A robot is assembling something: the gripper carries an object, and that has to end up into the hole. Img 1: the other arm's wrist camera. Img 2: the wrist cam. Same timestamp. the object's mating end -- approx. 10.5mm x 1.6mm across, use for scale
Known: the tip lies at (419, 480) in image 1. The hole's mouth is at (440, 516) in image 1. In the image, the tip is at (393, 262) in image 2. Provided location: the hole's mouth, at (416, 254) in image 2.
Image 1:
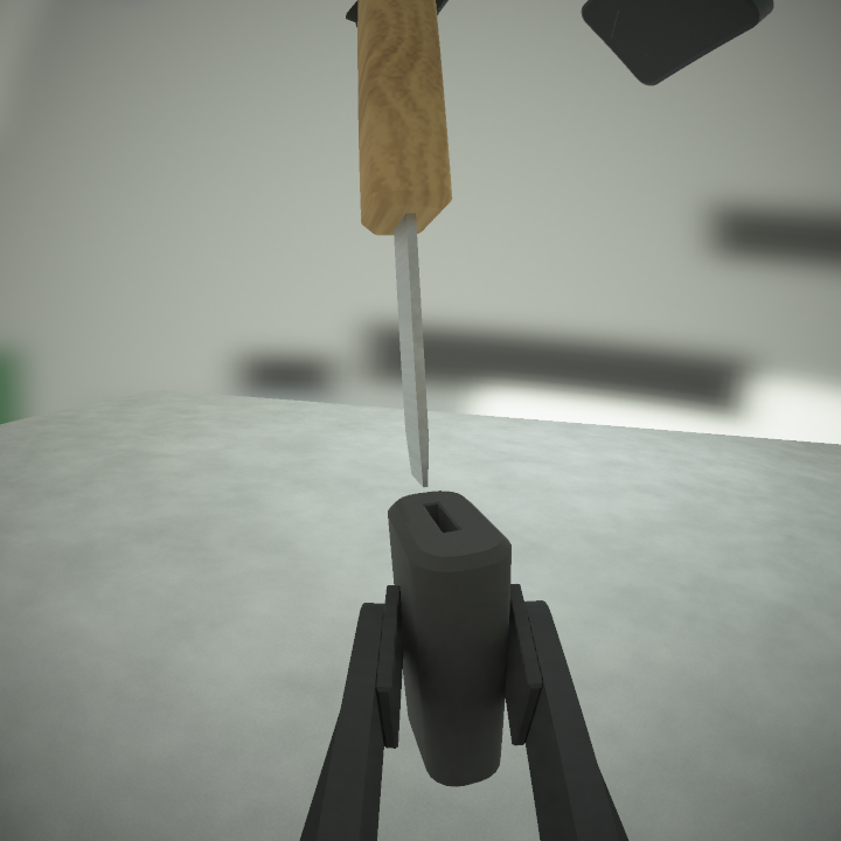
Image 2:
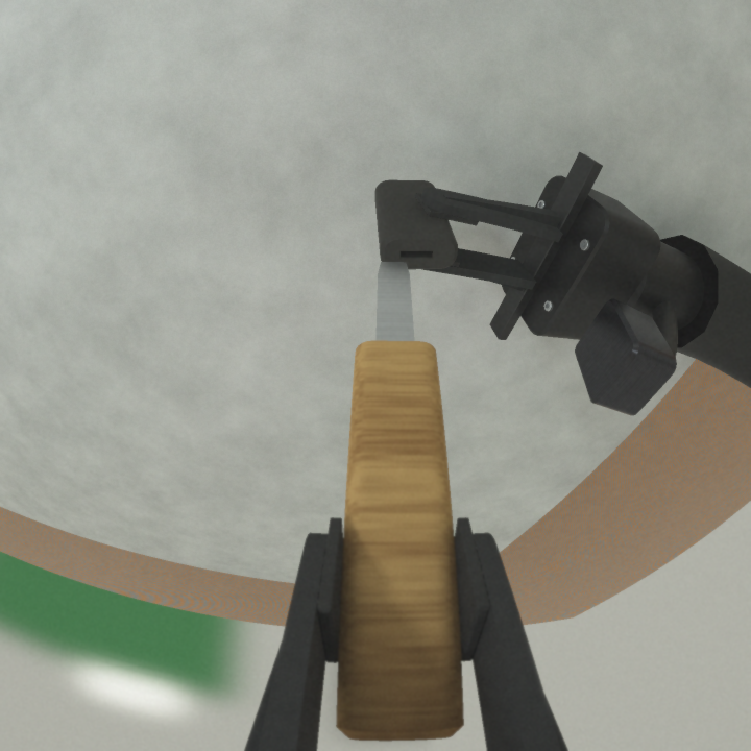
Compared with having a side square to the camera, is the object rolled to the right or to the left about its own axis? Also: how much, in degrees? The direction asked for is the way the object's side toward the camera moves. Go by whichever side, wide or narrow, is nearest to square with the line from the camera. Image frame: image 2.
3° right
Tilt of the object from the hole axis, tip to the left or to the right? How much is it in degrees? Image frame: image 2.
3° right
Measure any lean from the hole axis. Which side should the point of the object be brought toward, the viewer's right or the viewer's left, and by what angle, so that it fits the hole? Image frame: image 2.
The viewer's left, 3°
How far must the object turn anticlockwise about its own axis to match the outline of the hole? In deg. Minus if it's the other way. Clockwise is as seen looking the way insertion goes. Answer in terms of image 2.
0
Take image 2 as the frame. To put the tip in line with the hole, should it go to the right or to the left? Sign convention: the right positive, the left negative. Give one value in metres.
+0.0085
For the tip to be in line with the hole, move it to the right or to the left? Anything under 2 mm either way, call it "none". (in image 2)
right
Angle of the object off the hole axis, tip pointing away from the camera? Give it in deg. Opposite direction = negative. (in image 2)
+1
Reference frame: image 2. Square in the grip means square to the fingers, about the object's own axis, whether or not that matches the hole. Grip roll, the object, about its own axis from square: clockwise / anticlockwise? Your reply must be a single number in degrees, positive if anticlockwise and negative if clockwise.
0
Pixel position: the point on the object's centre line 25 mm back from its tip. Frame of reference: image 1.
(410, 333)
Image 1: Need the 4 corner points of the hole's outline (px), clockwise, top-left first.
(423, 504), (438, 502), (459, 529), (443, 531)
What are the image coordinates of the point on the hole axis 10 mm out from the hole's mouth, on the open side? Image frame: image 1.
(437, 455)
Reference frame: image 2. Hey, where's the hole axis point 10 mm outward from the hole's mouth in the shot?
(420, 270)
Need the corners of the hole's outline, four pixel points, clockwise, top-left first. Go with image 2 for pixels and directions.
(400, 251), (432, 251), (432, 257), (400, 257)
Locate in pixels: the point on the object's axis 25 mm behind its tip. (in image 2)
(394, 308)
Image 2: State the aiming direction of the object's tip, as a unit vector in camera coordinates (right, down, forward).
[0.00, -0.74, 0.67]
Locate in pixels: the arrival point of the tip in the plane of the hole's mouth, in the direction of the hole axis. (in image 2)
(392, 257)
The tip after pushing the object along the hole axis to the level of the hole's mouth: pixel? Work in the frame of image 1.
(420, 498)
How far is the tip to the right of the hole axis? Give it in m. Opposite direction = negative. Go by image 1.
-0.0032
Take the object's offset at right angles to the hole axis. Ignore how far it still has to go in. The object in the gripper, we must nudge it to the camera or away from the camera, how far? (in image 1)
To the camera, 7.9 mm.
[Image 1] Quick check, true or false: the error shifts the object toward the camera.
False
